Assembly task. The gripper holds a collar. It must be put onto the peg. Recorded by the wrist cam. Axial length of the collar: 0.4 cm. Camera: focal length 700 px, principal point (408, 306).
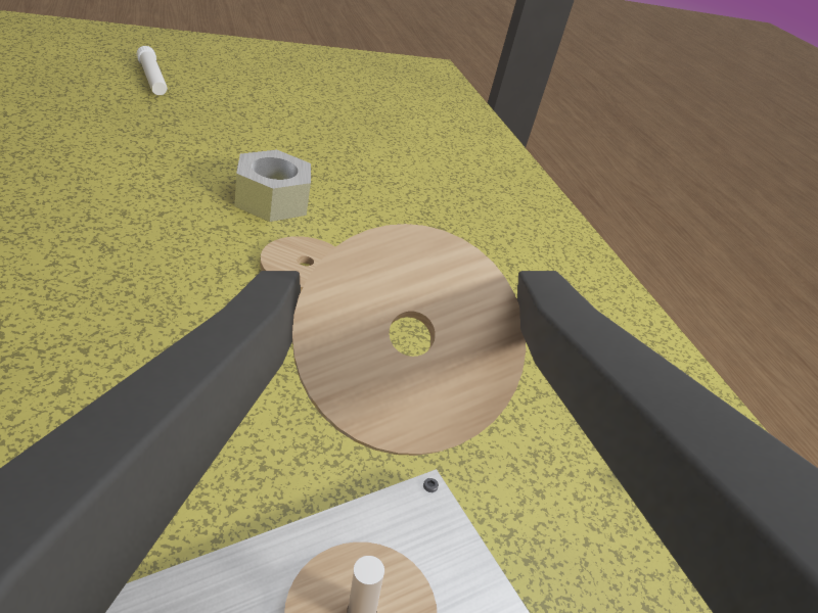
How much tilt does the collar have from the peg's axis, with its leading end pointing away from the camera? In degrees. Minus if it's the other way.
33
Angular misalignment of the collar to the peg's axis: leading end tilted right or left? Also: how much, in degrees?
left, 7°
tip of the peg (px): (369, 569)
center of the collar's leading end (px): (408, 339)
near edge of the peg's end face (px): (366, 584)
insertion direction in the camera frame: [-0.13, 0.76, 0.64]
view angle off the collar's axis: 17°
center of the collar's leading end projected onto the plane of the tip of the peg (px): (369, 567)
